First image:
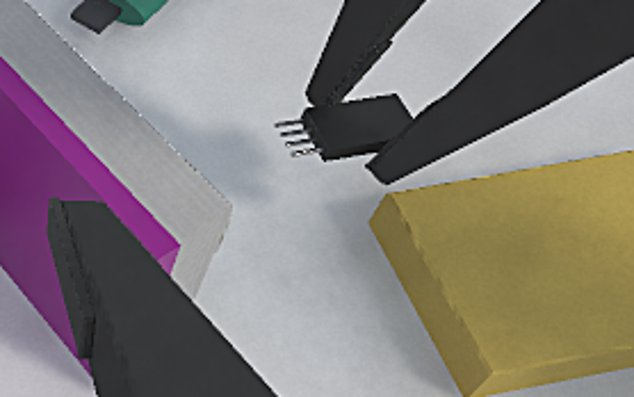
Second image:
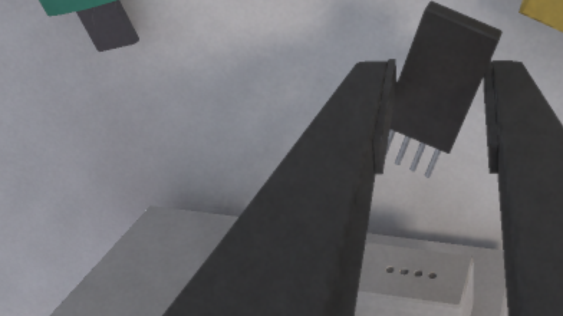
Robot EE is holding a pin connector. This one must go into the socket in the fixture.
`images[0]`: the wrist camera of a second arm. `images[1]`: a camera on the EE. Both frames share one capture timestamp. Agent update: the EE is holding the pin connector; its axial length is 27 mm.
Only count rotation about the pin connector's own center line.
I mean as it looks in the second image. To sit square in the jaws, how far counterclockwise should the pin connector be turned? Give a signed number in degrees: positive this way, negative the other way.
12
